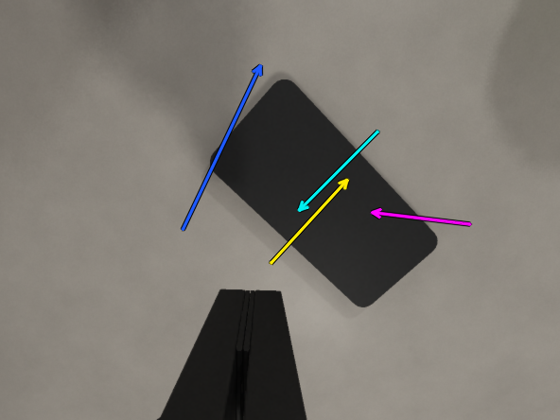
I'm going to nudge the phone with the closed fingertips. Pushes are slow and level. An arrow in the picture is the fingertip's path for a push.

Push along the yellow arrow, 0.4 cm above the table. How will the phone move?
It slides along with almost no turn.
